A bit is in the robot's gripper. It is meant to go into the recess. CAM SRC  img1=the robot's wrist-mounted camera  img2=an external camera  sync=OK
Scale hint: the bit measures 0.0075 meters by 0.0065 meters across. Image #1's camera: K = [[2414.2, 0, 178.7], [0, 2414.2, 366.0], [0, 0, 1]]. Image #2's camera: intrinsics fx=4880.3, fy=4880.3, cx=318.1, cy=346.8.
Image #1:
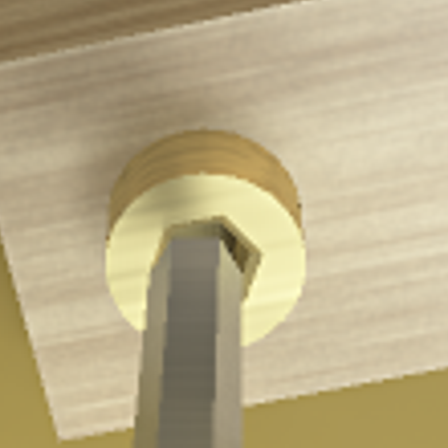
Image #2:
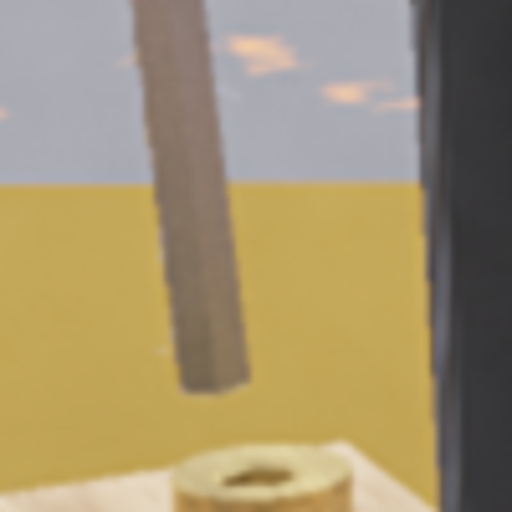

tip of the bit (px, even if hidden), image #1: (196, 273)
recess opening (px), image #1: (205, 265)
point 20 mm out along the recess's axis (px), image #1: (208, 384)
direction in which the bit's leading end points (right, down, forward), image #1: [0.03, -0.44, 0.90]
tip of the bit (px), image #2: (215, 386)
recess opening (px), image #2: (260, 471)
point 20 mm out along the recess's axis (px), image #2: (247, 260)
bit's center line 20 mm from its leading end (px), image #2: (188, 175)
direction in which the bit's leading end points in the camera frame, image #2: [0.11, 0.95, 0.30]
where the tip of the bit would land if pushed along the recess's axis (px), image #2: (221, 477)
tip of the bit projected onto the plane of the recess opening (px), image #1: (195, 224)
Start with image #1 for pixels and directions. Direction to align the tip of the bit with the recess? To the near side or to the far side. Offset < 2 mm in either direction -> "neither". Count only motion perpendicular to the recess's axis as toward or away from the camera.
far side
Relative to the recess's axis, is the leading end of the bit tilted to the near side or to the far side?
far side
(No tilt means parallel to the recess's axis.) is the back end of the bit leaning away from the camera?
no
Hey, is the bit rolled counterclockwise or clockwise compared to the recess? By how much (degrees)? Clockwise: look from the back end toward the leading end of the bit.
12 deg clockwise
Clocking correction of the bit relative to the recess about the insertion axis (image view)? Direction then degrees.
CCW 12 deg
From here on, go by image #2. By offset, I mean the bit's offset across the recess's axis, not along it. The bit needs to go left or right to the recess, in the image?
Right
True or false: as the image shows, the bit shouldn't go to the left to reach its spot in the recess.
True
